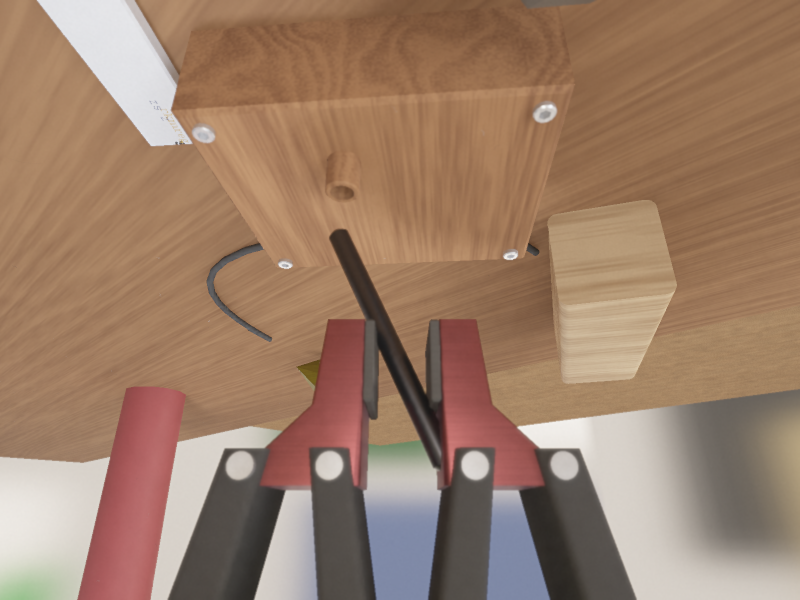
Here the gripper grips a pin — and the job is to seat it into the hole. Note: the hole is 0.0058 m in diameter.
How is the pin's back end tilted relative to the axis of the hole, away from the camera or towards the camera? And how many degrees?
Towards, 5°
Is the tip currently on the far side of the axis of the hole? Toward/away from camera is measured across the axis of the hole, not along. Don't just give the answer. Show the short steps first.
Tip at (337, 232), hole at (342, 193)
Gap along the axis ≈ 10.4 mm
Pushed straight in, it lands at (339, 196)
Its miss has a component of 4.0 px away from the camera
Scale that way ≈ 2.46 px/mm
Offset = 4.0 / 2.46 = 1.6 mm
Final answer: Yes
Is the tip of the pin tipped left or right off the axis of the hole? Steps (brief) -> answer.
Tip at (337, 232)
50 mm back along its center line: (428, 427)
If it were straight, that would be at (323, 451)
The difference has a component of 102.0 px right
At about 5.07 px/mm, that's 102.0 / 5.07 = 20.1 mm
Its back end leans asin(20.1 / 50) = 24° that way, so its tip points left
Final answer: Left
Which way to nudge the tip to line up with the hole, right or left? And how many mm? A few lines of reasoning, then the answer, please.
Tip at (337, 232), hole at (342, 193)
Gap along the axis ≈ 10.4 mm
Pushed straight in, it lands at (339, 196)
Its miss has a component of 2.2 px left
Scale that way ≈ 4.12 px/mm
Offset = 2.2 / 4.12 = 0.5 mm
Final answer: Right, 0.5 mm
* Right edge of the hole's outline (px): (354, 194)
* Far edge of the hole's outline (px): (341, 200)
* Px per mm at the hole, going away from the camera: 2.5
